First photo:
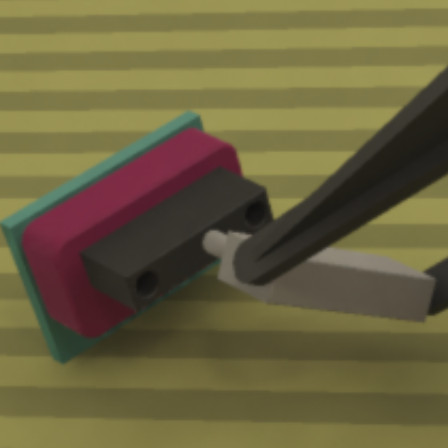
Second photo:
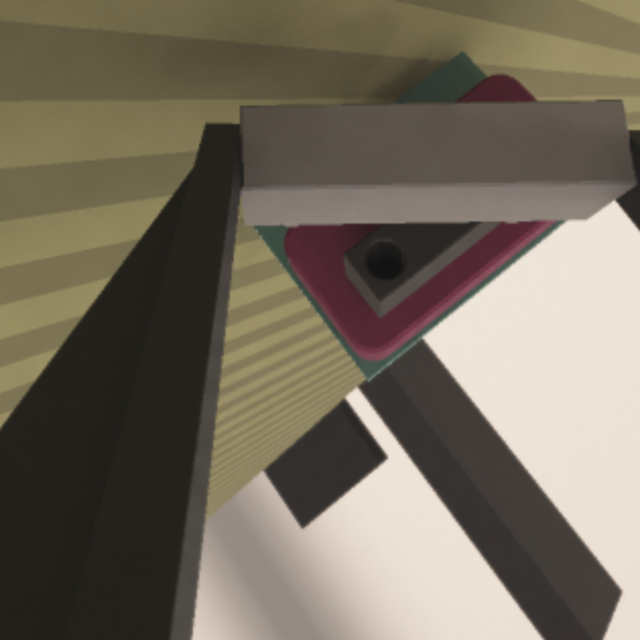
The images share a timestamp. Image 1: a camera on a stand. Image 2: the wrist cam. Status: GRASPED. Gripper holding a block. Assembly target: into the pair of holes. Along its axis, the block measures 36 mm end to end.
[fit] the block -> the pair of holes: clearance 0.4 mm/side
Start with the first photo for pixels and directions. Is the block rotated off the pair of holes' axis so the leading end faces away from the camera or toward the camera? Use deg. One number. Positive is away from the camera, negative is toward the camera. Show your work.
Leading end at [269, 249]
30 mm back along its center line: [340, 283]
If it were straight, that would be at [348, 288]
The difference has a component of 8.6 px toward the camera
At about 2.76 px/mm, that's 8.6 / 2.76 = 3.1 mm
Its back end leans asin(3.1 / 30) = 6° that way, so its leading end points away from the camera
Answer: 6
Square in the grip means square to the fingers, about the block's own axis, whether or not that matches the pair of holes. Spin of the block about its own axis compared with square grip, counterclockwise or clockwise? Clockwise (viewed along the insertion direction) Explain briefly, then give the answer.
Across its leading end, its midline runs from [267, 260] to [272, 239]
Square in the fingers, that would run from [266, 260] to [272, 239]
So it's rolled about 2° counterclockwise
Answer: counterclockwise
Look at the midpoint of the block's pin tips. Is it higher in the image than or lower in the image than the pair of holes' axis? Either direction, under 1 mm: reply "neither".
higher
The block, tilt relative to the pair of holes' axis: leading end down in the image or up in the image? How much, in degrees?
0°
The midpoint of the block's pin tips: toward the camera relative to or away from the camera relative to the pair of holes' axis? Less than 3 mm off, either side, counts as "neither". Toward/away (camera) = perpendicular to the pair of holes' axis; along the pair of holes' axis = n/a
away
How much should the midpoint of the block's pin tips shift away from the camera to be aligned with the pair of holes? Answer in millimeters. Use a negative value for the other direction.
-10.6
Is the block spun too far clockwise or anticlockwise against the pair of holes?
clockwise
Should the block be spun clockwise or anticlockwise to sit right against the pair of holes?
anticlockwise
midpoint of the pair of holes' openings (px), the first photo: [203, 248]
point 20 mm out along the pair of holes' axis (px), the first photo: [254, 274]
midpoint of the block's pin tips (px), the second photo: [400, 208]
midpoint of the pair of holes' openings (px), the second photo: [464, 197]
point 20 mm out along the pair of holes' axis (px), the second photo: [476, 163]
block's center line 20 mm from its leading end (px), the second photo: [417, 176]
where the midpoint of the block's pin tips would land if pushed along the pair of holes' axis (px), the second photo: [398, 224]
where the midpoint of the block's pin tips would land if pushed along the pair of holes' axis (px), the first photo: [242, 236]
